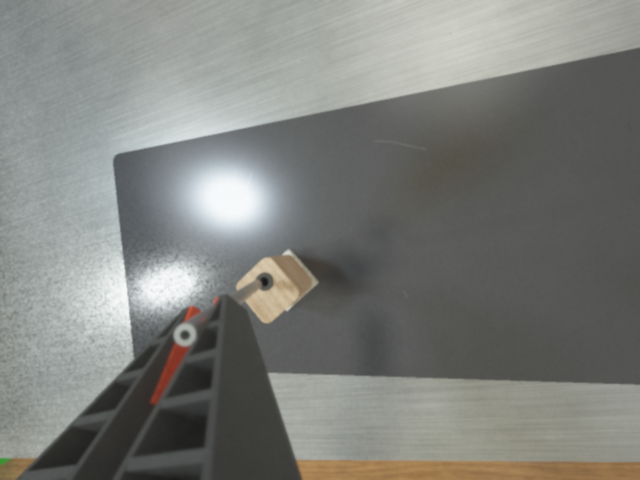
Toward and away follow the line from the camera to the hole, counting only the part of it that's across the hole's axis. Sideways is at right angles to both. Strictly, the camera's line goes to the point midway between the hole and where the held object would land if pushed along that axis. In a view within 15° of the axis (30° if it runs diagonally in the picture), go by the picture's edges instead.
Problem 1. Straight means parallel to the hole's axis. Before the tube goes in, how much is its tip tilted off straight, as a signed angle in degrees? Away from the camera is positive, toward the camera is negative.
+10°
